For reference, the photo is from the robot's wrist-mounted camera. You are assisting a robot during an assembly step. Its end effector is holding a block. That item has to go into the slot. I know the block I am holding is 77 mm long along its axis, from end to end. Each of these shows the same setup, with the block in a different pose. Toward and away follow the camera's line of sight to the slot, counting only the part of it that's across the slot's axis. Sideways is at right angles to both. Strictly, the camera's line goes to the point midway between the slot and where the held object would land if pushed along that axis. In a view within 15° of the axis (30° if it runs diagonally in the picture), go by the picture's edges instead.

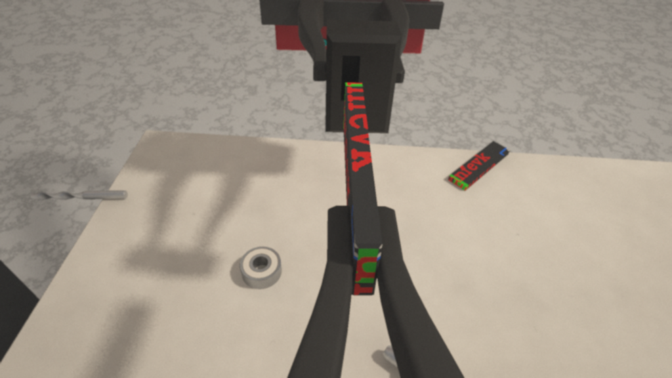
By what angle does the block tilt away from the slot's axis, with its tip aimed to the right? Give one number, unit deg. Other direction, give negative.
0
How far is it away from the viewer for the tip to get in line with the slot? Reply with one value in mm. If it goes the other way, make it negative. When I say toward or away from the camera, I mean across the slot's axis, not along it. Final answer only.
0.0
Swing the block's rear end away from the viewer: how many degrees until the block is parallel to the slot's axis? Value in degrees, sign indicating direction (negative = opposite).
0
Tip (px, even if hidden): (352, 105)
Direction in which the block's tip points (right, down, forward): [-0.01, -0.66, 0.75]

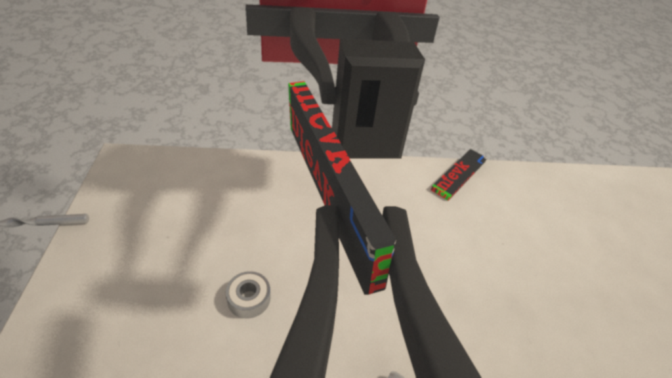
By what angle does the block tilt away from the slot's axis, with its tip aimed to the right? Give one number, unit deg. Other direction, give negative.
-12
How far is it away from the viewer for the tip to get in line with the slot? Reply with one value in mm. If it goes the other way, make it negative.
+8.2
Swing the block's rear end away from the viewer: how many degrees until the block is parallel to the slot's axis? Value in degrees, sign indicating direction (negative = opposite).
-4
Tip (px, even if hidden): (296, 104)
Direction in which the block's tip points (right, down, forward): [-0.32, -0.65, 0.69]

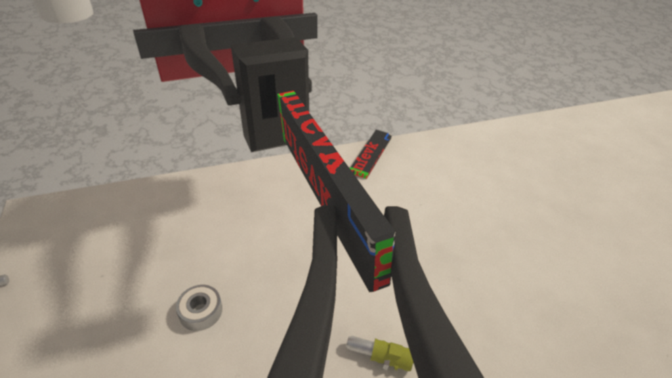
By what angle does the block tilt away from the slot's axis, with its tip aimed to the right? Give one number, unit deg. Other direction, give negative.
+1
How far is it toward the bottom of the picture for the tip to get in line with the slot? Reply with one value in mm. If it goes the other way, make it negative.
+6.5
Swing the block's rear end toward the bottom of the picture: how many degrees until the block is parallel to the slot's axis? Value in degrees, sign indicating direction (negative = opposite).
+1
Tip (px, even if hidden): (287, 115)
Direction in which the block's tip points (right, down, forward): [-0.37, -0.58, 0.72]

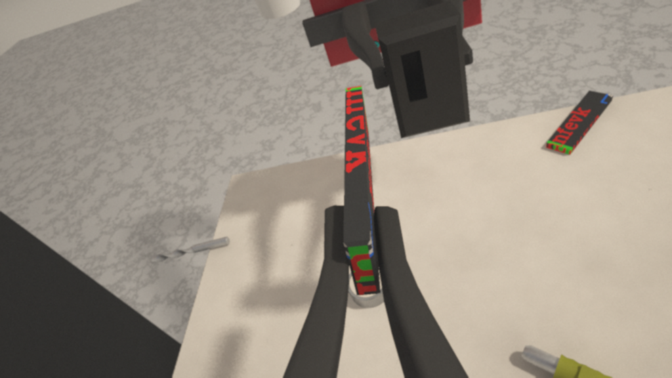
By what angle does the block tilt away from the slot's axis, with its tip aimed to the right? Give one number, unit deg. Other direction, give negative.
+1
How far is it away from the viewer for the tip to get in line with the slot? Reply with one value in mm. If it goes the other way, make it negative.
-1.8
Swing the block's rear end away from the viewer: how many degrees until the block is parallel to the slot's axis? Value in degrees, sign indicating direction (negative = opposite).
+2
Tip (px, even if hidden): (357, 109)
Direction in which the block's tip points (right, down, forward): [0.02, -0.64, 0.77]

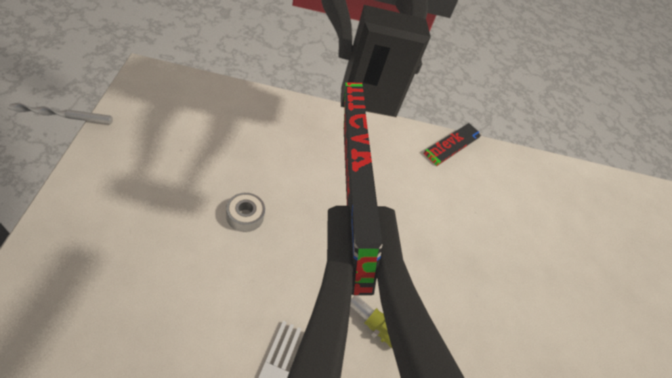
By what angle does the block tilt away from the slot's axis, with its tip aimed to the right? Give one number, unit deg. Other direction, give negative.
-2
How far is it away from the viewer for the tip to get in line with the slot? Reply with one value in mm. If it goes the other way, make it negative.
+8.9
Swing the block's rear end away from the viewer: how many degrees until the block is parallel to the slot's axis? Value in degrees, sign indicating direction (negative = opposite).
+8
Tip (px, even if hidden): (352, 105)
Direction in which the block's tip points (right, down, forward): [-0.01, -0.66, 0.75]

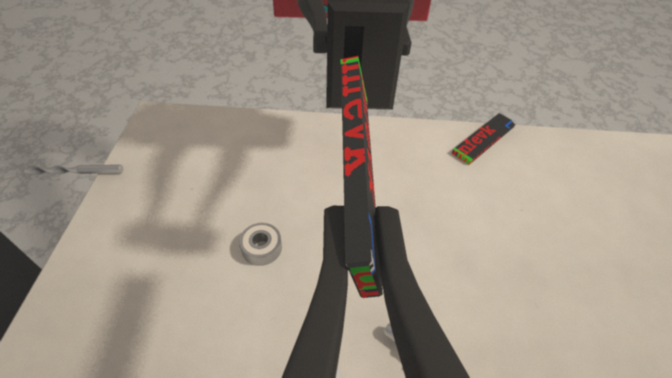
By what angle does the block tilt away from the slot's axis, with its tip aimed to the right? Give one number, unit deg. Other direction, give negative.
+1
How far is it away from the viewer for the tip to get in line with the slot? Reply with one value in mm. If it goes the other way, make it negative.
-0.5
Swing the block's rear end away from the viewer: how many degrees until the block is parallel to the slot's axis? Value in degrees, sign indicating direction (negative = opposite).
-7
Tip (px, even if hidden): (354, 79)
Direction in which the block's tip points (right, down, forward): [-0.01, -0.79, 0.61]

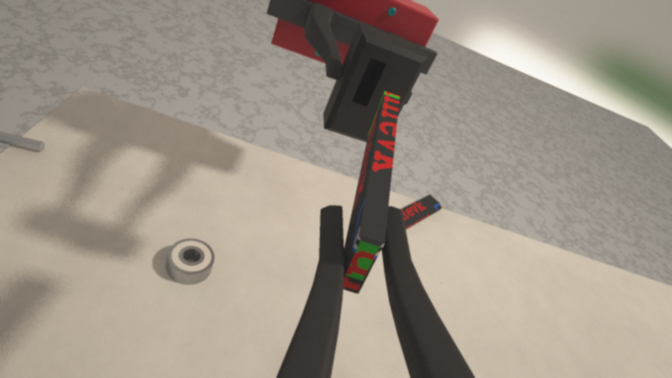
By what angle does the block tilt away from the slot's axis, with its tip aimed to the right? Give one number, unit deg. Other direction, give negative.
+12
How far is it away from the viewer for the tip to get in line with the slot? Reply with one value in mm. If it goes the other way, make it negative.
-4.1
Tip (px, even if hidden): (383, 115)
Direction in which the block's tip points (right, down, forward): [0.17, -0.60, 0.78]

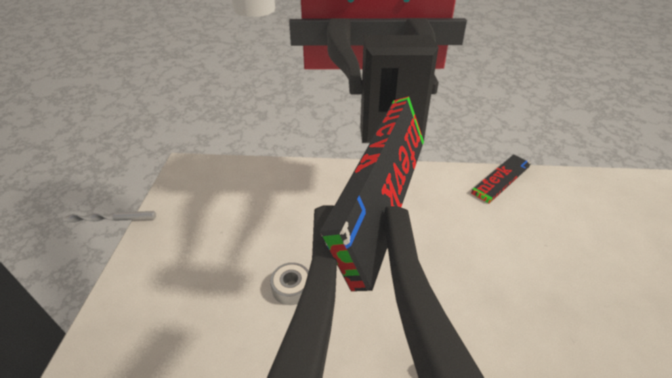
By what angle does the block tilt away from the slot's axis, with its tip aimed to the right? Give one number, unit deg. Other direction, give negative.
+18
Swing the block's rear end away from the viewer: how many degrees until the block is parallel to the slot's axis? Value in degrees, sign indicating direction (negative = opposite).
+9
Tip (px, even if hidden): (409, 120)
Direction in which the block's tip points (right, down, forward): [0.33, -0.56, 0.76]
